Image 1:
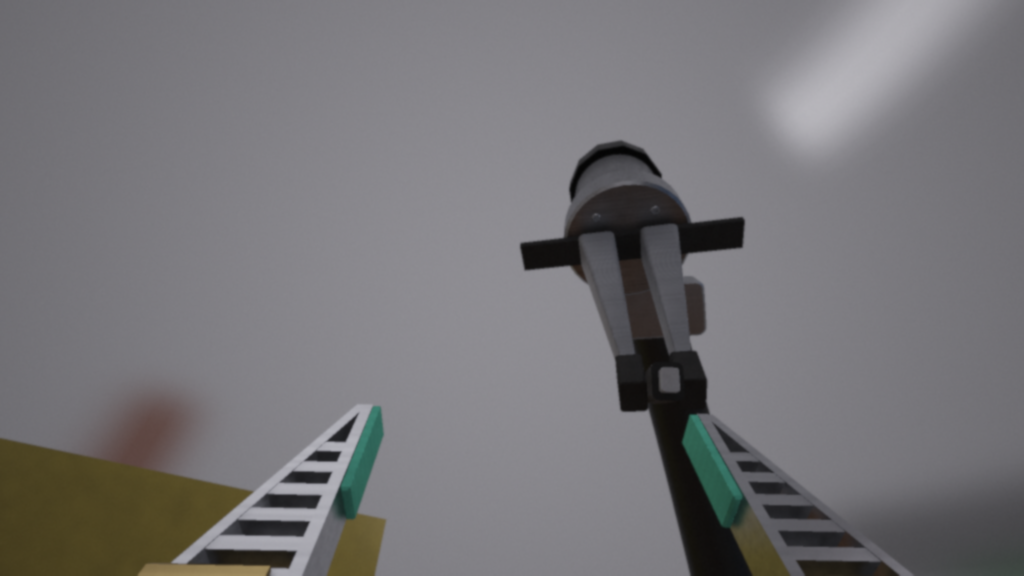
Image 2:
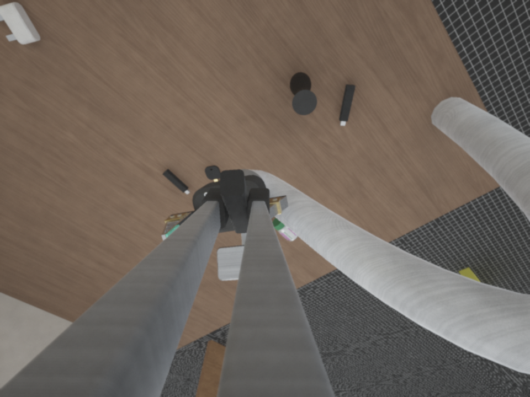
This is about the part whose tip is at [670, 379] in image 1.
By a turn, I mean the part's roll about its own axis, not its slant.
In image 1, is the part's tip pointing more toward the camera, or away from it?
toward

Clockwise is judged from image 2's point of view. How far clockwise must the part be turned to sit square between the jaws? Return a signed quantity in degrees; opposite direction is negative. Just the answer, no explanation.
+4

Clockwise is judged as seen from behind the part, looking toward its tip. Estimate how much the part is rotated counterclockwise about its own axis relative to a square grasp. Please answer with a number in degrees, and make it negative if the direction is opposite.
+4
